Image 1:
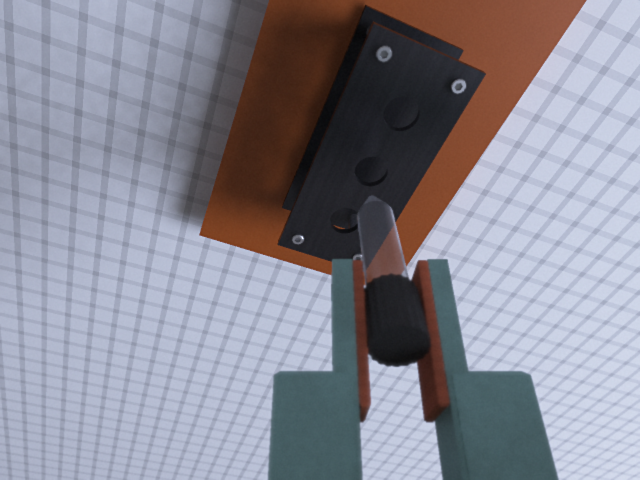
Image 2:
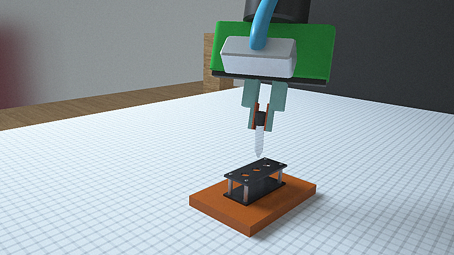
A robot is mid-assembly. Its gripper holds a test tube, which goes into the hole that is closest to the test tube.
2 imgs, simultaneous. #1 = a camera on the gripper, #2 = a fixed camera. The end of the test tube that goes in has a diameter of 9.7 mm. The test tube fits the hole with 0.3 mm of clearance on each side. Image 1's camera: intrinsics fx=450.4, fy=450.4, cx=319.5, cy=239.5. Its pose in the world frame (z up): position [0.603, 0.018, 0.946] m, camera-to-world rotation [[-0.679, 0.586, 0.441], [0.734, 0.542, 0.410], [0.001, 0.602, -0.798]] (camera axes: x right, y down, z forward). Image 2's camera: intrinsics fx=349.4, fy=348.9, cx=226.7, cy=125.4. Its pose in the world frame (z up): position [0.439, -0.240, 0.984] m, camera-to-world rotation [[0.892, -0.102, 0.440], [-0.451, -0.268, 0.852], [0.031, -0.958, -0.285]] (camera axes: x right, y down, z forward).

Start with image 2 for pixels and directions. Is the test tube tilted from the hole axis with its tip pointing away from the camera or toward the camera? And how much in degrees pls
0.4° away

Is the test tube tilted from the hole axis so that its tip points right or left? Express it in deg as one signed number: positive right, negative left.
0.2

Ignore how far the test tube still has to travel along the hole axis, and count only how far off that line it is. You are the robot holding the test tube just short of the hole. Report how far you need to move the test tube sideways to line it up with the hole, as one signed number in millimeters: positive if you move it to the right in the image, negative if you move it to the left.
-1.2 mm

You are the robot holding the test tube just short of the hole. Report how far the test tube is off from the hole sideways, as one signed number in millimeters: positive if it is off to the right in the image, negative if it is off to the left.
+1.2 mm
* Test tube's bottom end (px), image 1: (371, 199)
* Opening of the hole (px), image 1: (371, 171)
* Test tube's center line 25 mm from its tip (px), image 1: (382, 253)
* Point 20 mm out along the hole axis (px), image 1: (377, 207)
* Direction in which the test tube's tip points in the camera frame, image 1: [0.00, -0.60, 0.80]
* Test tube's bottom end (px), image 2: (258, 157)
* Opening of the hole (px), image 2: (256, 169)
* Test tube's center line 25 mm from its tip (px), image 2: (259, 136)
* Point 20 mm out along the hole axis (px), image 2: (257, 153)
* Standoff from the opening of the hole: 14.6 mm
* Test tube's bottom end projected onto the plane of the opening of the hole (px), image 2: (257, 169)
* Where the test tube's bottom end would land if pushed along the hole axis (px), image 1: (367, 174)
